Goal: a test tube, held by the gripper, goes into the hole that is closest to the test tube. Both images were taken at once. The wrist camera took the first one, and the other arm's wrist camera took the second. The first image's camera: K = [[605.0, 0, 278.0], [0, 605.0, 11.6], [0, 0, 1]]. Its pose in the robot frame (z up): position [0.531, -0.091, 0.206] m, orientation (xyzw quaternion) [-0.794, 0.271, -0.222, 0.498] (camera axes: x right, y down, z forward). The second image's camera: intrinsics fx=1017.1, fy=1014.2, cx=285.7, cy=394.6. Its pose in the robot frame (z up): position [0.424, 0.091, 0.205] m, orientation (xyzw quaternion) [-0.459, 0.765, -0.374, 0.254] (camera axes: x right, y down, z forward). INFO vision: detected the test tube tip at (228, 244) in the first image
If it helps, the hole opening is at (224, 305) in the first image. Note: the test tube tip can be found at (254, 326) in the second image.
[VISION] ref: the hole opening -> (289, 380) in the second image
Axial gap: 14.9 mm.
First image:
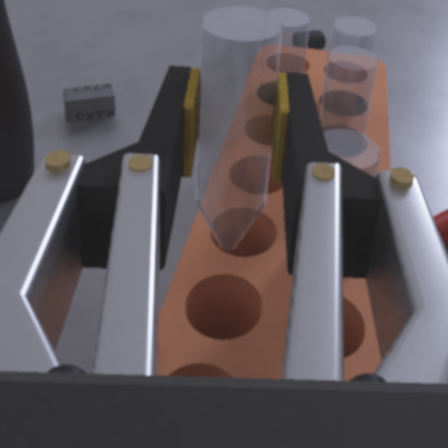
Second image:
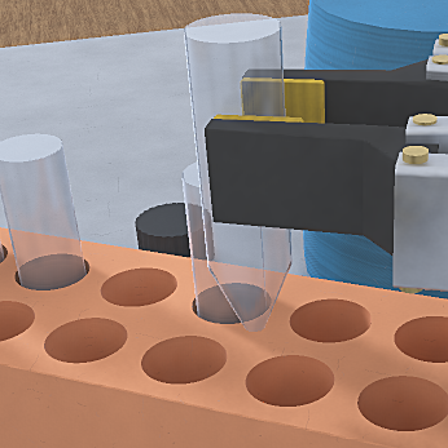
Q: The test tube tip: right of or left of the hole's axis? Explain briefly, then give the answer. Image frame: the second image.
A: Tip at (254, 326), hole at (289, 380)
Gap along the axis ≈ 14.9 mm
Pushed straight in, it lands at (258, 377)
Its miss has a component of 31.0 px left
Scale that way ≈ 4.04 px/mm
Offset = 31.0 / 4.04 = 7.7 mm
Final answer: left

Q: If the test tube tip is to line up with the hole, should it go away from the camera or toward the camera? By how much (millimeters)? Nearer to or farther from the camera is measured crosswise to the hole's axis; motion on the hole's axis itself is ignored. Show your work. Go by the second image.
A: The second image: tip at (254, 326), hole at (289, 380)
The first image: tip at (228, 244), hole at (224, 305)
Let g be the gap along the axis, d the offset away from the second image's camera, and s the offset to the right in the second image
s ≈ -7.7 mm
In the second image it looks 13.3 mm out along the axis: 0.82 g + 0.58 d + 0.01 s = 13.3
In the first image it looks 0.0 mm across the axis (right is positive): 0.97 d + 0.26 s = 0.0
Solving: g = 14.9 mm, d = 2.1 mm
Final answer: 2.1 mm toward

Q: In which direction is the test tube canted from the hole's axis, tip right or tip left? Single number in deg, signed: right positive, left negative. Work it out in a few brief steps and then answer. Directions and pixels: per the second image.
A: Tip at (254, 326)
50 mm back along its center line: (239, 126)
If it were straight, that would be at (239, 126)
The difference has a component of 0.0 px right
At about 4.76 px/mm, that's 0.0 / 4.76 = 0.0 mm
Its top leans asin(0.0 / 50) = 0° that way
Final answer: 0
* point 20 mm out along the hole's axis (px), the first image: (227, 252)
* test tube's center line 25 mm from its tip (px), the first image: (232, 174)
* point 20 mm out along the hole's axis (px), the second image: (286, 310)
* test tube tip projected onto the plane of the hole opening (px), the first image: (225, 282)
